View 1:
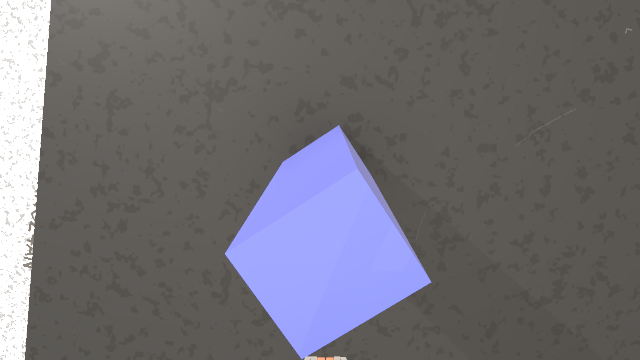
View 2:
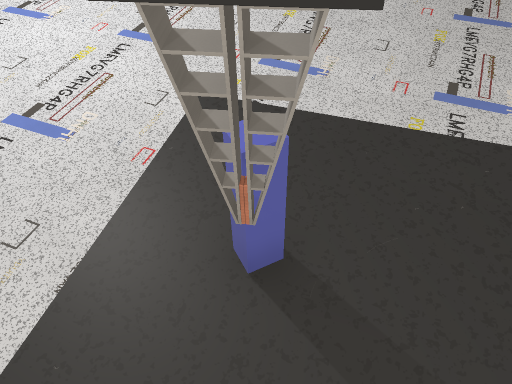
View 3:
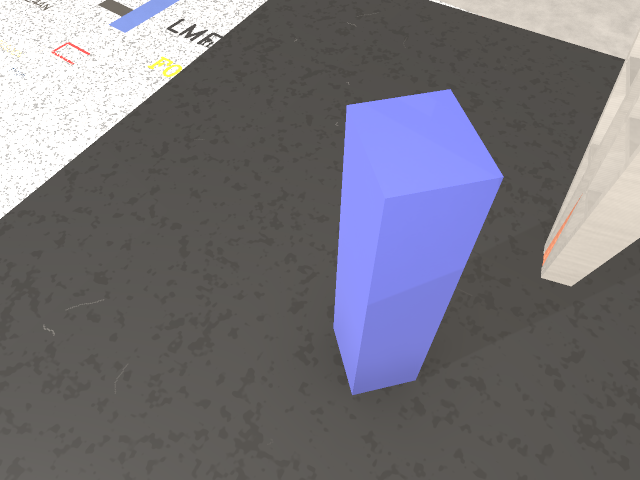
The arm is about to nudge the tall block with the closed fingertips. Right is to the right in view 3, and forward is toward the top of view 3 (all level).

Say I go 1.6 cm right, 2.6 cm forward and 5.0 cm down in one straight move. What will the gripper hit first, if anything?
Nothing
